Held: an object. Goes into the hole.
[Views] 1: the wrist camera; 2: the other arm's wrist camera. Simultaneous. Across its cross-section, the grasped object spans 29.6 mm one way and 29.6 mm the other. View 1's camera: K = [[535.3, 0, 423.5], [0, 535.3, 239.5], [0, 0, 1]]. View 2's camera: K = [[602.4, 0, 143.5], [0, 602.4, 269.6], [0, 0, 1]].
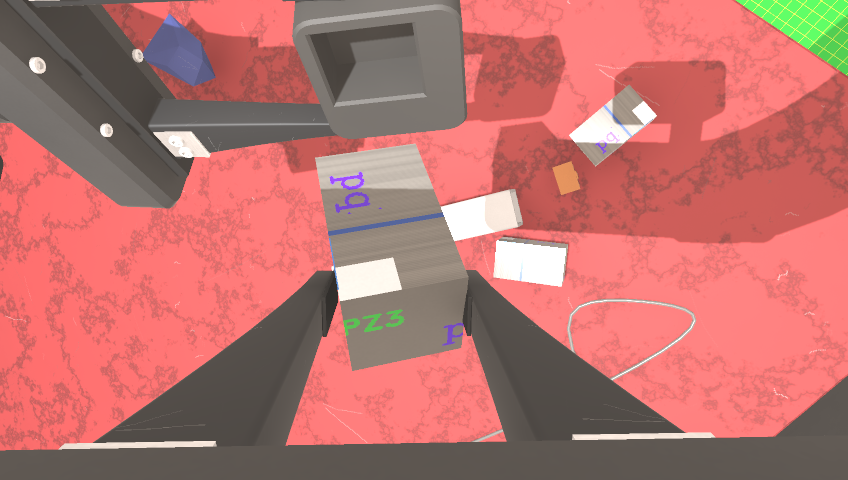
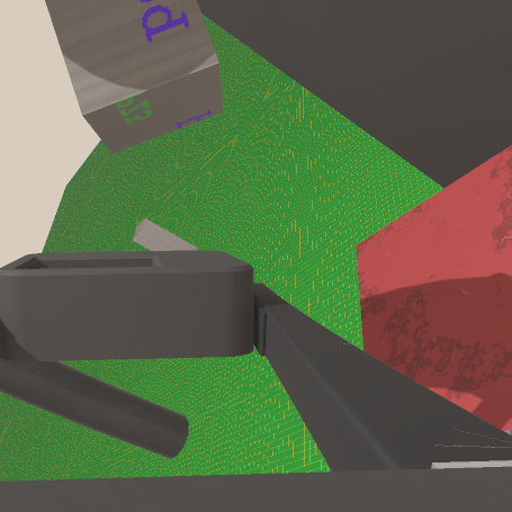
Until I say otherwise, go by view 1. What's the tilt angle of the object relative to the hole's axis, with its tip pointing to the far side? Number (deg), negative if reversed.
19
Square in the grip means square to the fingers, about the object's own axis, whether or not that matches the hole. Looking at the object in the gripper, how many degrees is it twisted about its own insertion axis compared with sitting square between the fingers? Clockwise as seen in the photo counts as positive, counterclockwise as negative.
-2°
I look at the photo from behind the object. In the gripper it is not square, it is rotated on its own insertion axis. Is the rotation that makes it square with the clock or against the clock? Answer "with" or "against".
with
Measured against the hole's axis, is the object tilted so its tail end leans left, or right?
Right
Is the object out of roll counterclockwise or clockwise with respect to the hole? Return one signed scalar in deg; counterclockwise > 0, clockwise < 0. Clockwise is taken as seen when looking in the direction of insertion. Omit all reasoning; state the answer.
-9
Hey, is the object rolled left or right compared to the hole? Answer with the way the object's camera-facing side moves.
Right
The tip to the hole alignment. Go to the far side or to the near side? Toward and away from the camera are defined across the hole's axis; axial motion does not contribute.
Near side
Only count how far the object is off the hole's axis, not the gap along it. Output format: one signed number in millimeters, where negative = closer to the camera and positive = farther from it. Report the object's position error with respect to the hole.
16.5
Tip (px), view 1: (369, 189)
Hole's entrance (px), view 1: (370, 68)
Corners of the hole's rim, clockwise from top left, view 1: (309, 37), (412, 25), (423, 95), (335, 104)
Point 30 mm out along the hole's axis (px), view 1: (370, 148)
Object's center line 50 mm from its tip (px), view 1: (404, 317)
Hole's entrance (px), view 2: (92, 260)
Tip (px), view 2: (159, 113)
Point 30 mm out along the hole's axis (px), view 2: (89, 132)
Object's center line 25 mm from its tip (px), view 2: (125, 15)
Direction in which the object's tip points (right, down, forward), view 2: [0.31, 0.94, -0.12]
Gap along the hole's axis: 33.6 mm
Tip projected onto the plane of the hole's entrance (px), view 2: (161, 261)
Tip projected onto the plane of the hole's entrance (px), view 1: (369, 103)
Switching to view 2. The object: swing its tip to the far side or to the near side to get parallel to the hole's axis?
Far side
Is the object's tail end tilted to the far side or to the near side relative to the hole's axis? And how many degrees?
Far side, 14 degrees
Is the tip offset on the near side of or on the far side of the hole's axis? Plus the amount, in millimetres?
Near side, 3.6 mm
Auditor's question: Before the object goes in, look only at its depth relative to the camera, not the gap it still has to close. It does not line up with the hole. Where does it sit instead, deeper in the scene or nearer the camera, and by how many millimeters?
Nearer the camera, 3.6 mm
